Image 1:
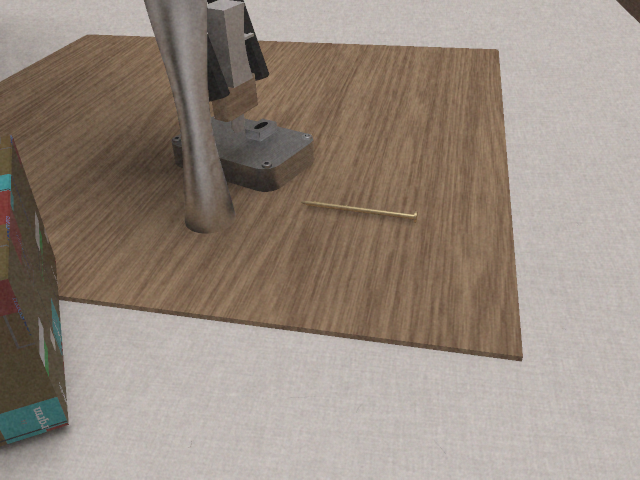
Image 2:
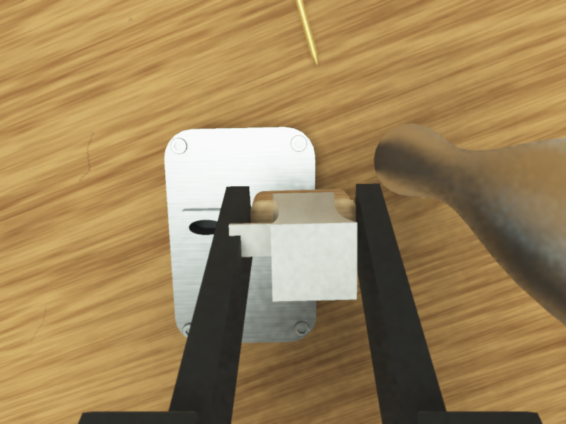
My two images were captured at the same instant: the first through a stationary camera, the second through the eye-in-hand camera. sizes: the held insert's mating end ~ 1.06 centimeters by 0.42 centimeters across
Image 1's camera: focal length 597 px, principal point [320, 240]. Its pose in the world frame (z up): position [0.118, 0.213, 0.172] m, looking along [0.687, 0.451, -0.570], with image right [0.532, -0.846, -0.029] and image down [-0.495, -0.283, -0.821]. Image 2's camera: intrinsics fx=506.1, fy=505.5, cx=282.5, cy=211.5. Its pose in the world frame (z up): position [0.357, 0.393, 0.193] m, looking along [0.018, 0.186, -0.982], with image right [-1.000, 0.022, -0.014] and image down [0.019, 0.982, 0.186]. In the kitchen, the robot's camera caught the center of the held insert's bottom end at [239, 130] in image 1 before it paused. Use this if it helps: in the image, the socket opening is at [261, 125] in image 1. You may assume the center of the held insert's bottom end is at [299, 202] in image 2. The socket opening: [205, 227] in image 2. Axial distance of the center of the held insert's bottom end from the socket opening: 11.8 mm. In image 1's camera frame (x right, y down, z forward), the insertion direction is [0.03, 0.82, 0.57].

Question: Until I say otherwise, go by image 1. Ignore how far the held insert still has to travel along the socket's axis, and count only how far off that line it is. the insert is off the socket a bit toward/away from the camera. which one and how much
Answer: toward, 31 mm
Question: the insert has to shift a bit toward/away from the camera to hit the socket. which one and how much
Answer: away, 31 mm
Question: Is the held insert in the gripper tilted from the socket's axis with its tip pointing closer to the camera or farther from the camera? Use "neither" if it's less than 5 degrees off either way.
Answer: neither
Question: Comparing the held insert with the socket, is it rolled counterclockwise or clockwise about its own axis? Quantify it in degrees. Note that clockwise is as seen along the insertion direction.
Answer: 0.0 degrees
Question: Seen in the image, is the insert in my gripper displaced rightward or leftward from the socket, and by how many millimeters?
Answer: Leftward, 13 mm
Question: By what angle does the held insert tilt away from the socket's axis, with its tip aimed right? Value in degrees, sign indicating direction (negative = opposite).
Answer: 0.9
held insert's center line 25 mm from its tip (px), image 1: [233, 87]
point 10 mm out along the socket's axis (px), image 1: [259, 110]
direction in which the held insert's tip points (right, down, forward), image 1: [0.04, 0.81, 0.59]
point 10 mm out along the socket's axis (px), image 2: [200, 233]
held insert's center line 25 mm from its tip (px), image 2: [303, 217]
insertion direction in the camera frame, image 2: [0.01, -0.19, 0.98]
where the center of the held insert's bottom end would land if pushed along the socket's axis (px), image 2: [298, 196]
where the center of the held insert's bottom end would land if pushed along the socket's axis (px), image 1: [241, 149]
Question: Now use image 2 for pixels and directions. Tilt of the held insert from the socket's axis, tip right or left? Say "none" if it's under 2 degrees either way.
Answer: none
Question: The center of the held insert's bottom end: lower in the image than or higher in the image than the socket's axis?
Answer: higher
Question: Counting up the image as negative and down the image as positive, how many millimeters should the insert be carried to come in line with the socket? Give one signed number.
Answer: +11 mm
